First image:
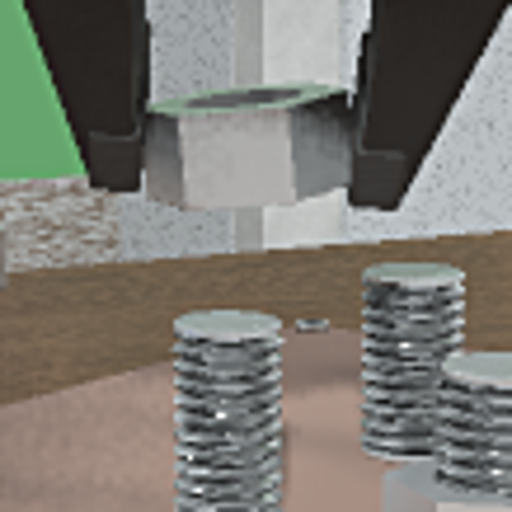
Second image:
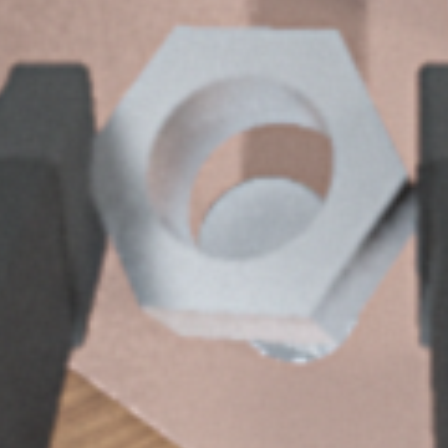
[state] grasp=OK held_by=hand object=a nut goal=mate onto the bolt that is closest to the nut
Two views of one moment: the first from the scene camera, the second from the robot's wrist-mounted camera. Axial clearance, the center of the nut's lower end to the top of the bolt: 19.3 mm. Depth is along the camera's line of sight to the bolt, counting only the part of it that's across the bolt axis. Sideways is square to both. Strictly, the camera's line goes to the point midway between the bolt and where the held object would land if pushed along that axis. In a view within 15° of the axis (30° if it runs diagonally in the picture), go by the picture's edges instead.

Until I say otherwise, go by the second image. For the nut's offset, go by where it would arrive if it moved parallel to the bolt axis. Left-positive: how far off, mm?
-2.4 mm
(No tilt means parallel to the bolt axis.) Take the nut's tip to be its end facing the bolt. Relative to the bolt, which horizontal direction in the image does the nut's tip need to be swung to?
Left
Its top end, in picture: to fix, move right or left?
right
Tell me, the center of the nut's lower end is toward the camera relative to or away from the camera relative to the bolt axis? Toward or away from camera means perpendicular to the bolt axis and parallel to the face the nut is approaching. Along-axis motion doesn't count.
Toward
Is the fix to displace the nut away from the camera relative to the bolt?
Yes
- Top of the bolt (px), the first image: (227, 320)
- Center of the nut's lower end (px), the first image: (251, 191)
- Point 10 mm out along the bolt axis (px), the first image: (227, 253)
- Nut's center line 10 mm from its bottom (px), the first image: (244, 123)
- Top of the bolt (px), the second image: (266, 243)
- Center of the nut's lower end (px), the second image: (274, 206)
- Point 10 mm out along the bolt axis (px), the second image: (253, 219)
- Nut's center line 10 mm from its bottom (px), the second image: (249, 177)
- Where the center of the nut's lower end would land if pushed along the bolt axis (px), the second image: (297, 254)
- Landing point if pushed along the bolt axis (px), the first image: (251, 323)
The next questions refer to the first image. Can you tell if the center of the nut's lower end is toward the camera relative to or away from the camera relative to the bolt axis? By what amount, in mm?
Toward, 1.3 mm
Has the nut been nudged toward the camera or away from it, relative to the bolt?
Toward it
